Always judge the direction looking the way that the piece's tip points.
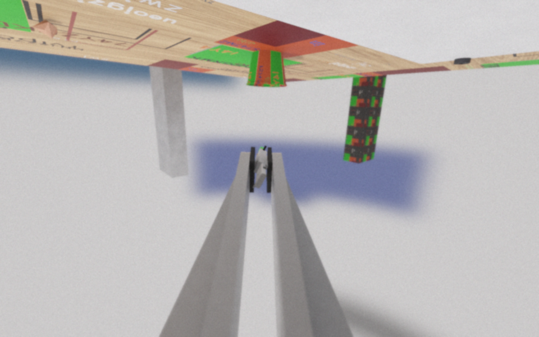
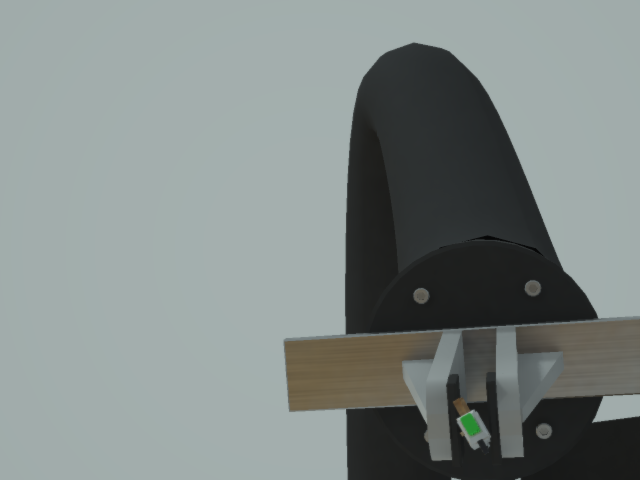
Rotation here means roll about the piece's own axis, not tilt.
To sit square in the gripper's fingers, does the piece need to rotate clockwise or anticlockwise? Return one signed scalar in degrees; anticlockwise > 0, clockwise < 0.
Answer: 25.7
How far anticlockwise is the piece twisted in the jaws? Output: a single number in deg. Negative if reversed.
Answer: -25.7
